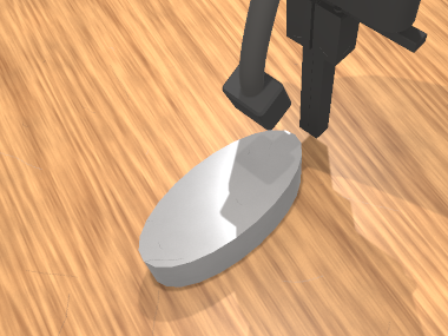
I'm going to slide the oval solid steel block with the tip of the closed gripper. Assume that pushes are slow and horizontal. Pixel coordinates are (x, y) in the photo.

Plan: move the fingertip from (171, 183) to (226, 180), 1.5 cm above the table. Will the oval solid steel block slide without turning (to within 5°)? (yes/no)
no
